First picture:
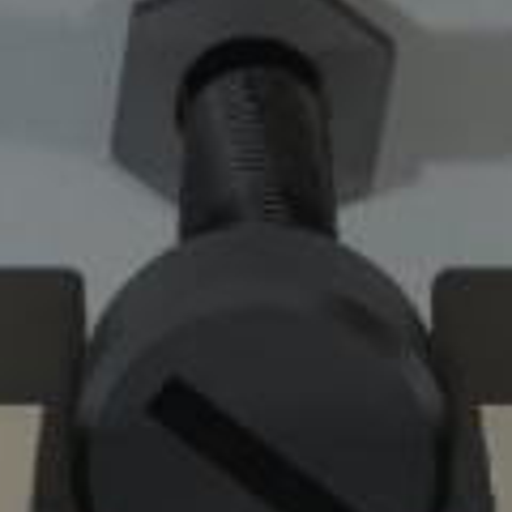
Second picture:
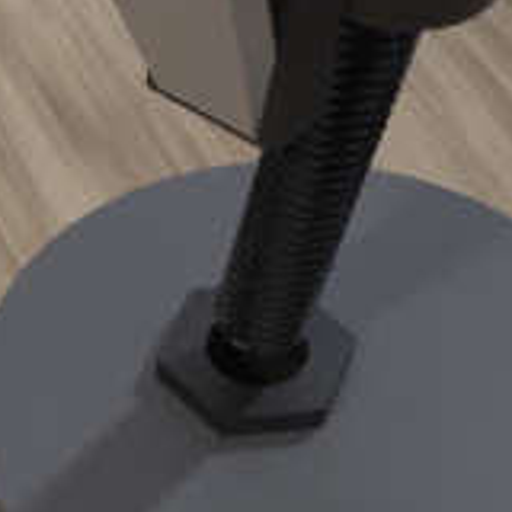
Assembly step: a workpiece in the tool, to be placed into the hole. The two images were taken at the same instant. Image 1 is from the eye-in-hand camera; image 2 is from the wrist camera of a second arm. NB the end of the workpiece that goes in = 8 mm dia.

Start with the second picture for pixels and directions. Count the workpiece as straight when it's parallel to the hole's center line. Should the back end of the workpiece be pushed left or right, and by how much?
Left, 6°
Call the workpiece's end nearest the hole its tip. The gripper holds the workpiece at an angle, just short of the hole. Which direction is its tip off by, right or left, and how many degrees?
Left, 6 degrees
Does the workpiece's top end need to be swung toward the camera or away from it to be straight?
The top end needs to be swung away from the camera.
